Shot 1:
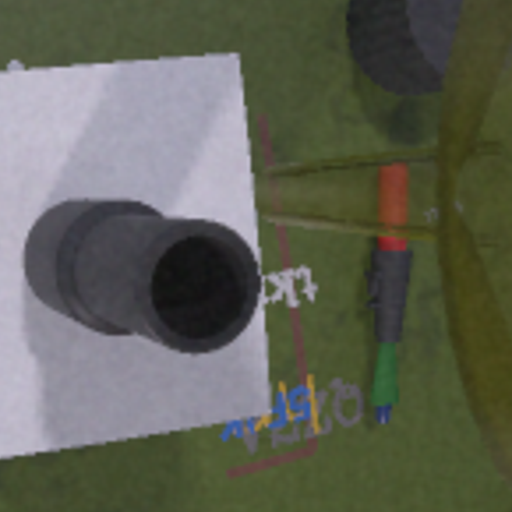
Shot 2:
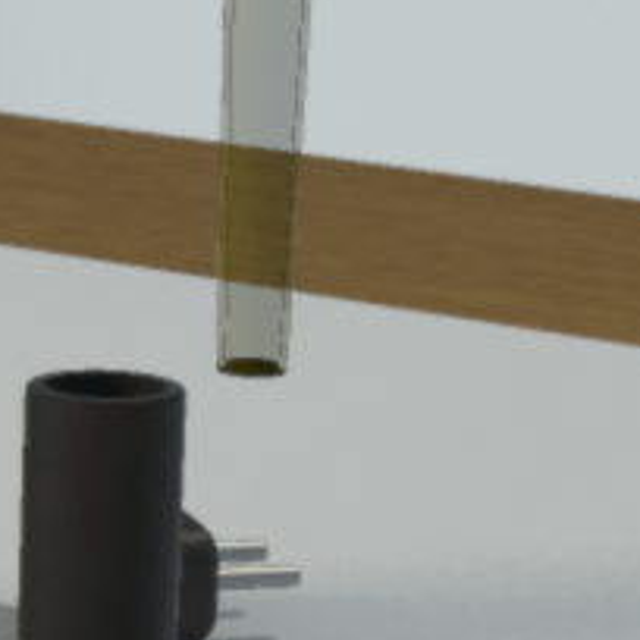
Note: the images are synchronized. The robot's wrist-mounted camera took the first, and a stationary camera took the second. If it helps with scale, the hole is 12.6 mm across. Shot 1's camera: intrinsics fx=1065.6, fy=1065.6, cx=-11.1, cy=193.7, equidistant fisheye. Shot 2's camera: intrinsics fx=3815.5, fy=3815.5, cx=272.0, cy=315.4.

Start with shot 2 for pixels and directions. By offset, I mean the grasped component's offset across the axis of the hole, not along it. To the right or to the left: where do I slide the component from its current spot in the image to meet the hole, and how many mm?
To the left, 14.6 mm
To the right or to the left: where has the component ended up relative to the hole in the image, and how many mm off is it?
To the right, 14.6 mm
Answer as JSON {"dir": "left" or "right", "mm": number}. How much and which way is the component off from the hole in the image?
{"dir": "right", "mm": 14.6}
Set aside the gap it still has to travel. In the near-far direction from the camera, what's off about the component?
It's too near the camera.
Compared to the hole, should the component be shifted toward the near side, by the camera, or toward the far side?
Toward the far side, 1.1 mm.
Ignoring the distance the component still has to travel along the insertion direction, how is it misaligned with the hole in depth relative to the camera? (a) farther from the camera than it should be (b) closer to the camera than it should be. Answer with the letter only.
b
